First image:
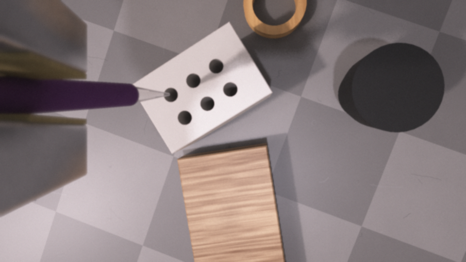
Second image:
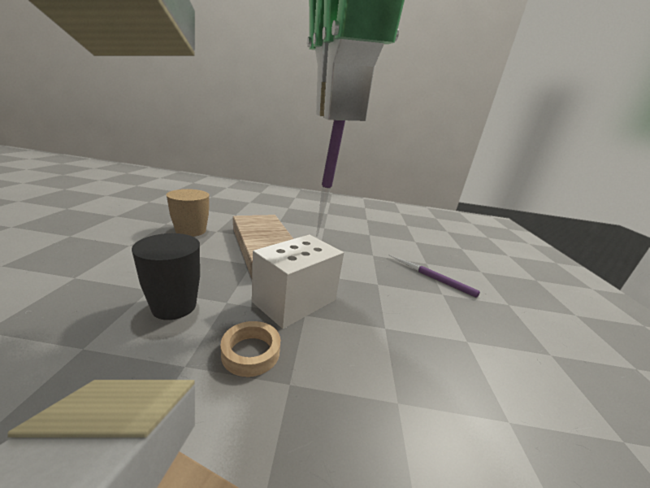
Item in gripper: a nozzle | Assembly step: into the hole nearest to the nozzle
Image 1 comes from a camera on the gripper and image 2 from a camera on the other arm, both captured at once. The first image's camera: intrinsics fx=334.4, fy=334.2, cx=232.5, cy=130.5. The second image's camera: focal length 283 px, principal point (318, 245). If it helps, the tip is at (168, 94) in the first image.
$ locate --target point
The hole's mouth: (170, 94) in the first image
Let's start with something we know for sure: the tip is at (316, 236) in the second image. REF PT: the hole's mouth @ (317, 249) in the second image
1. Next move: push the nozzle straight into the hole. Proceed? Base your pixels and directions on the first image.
No. Tilt the nozzle's back end 4 degrees toward the top of the picture and 4 degrees to the near side, pivoting on its tip. Move the nozzle 1.6 mm to the far side. Then guide it straight in.
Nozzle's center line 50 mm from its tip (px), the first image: (88, 95)
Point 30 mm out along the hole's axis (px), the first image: (144, 89)
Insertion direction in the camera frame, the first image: [0.08, -0.06, 1.00]
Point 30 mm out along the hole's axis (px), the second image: (323, 203)
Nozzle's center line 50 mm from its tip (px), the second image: (333, 151)
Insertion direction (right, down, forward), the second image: [-0.12, 0.90, 0.42]
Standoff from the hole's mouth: 8.8 mm
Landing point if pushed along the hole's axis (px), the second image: (315, 249)
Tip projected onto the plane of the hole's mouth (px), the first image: (174, 95)
